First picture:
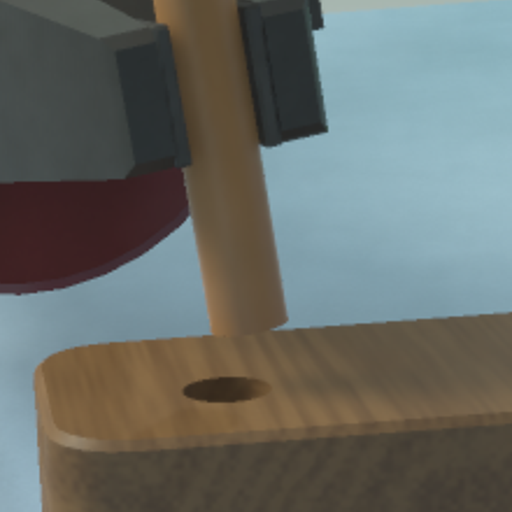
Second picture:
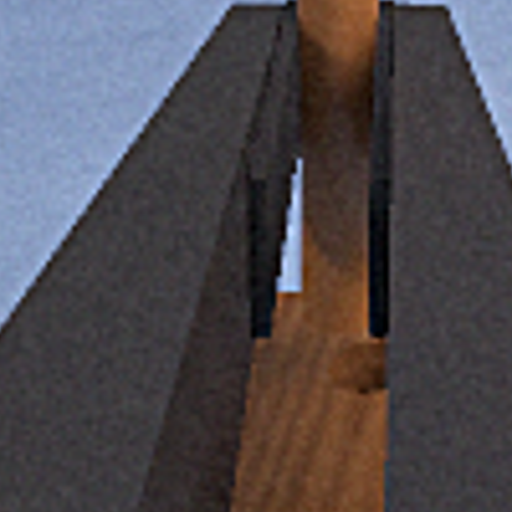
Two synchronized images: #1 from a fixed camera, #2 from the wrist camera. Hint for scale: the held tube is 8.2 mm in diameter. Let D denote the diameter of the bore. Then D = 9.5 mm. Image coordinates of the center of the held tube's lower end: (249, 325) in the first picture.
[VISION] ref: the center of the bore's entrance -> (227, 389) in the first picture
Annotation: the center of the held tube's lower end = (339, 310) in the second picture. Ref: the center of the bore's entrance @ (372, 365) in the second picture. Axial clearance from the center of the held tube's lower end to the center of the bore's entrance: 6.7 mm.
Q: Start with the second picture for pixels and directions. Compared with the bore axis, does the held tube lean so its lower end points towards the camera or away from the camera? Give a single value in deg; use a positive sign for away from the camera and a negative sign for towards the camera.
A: 5
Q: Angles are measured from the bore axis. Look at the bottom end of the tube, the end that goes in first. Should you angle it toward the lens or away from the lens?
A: toward
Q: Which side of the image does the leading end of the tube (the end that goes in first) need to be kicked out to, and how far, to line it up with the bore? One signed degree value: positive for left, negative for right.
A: -6°
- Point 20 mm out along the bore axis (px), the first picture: (220, 205)
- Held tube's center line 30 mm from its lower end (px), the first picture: (201, 45)
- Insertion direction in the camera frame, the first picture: [0.08, 0.95, 0.32]
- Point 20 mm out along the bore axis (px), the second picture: (350, 185)
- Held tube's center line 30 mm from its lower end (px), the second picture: (338, 42)
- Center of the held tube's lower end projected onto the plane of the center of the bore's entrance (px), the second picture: (346, 369)
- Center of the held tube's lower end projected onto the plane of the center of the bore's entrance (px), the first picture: (251, 385)
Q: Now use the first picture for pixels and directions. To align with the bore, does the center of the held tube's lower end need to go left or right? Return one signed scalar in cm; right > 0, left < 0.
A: -0.3
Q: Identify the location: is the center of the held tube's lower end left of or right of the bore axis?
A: Right
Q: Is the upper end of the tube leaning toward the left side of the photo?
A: Yes
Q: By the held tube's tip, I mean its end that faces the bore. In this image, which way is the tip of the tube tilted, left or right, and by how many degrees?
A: Right, 8 degrees
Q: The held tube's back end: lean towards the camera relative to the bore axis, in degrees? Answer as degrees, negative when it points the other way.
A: -2
